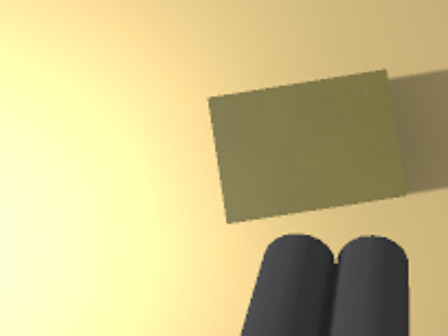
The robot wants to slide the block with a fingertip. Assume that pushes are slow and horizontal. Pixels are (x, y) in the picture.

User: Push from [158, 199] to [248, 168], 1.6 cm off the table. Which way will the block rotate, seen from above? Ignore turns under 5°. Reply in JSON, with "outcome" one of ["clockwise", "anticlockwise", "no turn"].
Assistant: {"outcome": "no turn"}
